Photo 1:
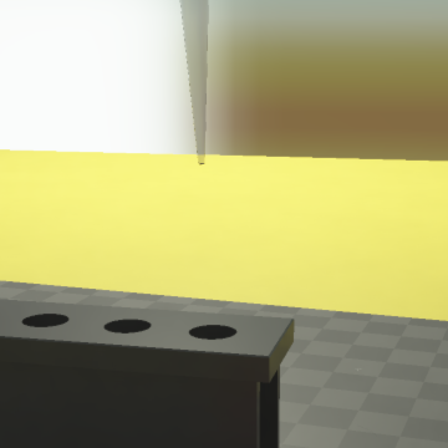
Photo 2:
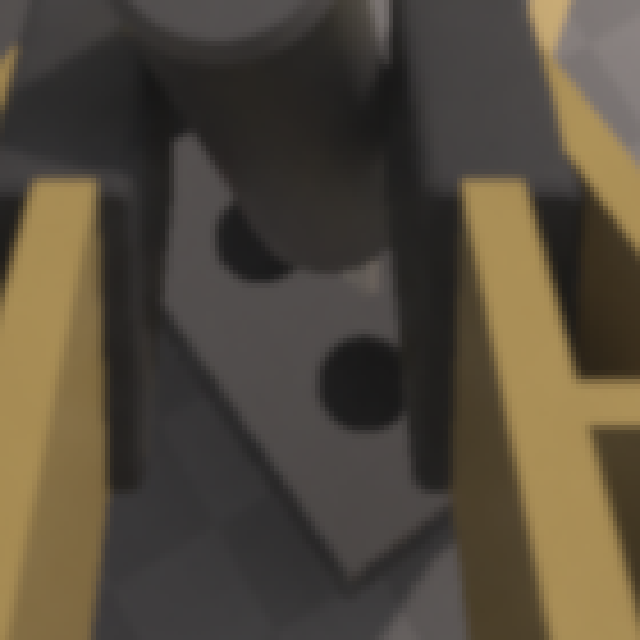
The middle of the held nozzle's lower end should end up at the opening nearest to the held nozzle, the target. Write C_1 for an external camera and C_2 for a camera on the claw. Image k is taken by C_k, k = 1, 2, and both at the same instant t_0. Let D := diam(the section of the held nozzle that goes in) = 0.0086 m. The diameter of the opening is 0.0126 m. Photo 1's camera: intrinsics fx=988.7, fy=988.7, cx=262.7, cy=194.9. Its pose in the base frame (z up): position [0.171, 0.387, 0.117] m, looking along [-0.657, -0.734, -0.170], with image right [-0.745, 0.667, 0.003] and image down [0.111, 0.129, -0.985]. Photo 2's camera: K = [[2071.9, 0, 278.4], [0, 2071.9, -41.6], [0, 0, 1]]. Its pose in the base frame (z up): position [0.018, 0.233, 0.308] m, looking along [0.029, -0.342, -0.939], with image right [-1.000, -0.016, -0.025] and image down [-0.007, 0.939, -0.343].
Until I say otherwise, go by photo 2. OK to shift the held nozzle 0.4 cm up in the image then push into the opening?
No. That move goes the wrong way. Swing the held nozzle's top 5 deg right and 2 deg up in the image, pivoting on its tip. Move the held nozzle 0.4 cm down in the image. Then slide it straight in.
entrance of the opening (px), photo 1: (212, 332)
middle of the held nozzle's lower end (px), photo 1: (201, 163)
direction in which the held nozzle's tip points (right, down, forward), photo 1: [0.03, 0.97, 0.25]
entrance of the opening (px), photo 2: (365, 383)
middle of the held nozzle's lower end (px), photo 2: (368, 287)
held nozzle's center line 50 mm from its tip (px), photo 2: (331, 199)
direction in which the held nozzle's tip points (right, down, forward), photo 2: [0.10, 0.30, 0.95]
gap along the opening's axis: 4.4 cm
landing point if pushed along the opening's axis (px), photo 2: (363, 353)
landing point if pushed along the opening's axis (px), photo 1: (202, 328)
